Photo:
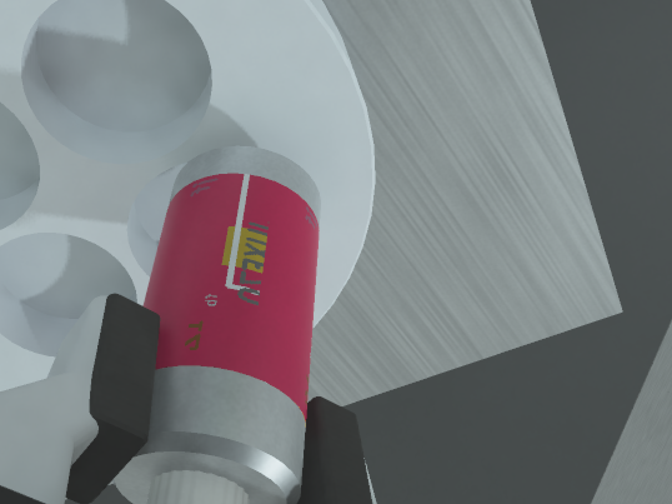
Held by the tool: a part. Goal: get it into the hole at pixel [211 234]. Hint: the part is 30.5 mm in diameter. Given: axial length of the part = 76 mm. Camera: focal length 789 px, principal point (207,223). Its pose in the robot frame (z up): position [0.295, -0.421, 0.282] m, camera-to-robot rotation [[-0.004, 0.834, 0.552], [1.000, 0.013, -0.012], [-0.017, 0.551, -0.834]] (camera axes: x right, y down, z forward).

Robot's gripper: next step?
Tilt the part's back end 7.8 degrees right and 13.8 degrees closer to the camera, pivoting on its leading end. Move the part 7.7 mm left and 13.3 mm farther from the camera. Then guide it straight in.
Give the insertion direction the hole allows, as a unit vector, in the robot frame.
[0.00, 0.00, -1.00]
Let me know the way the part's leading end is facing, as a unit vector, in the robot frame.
[-0.24, 0.13, -0.96]
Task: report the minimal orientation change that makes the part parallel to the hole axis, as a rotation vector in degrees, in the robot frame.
[-7, -14, 0]
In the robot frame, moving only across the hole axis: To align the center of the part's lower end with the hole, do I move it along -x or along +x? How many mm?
+x, 13.5 mm
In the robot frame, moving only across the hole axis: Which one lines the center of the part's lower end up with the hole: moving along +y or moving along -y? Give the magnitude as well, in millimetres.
-y, 7.3 mm
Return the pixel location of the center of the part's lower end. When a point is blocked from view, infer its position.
(247,195)
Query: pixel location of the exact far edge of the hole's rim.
(213,300)
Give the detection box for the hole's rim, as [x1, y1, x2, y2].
[127, 159, 296, 299]
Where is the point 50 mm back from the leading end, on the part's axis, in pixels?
(212,410)
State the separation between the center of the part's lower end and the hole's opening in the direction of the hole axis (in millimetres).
5.4 mm
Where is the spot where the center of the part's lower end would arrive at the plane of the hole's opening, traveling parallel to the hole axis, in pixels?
(246,181)
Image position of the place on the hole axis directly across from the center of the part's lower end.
(211,248)
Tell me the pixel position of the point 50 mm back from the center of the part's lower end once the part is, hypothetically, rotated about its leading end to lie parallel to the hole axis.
(255,365)
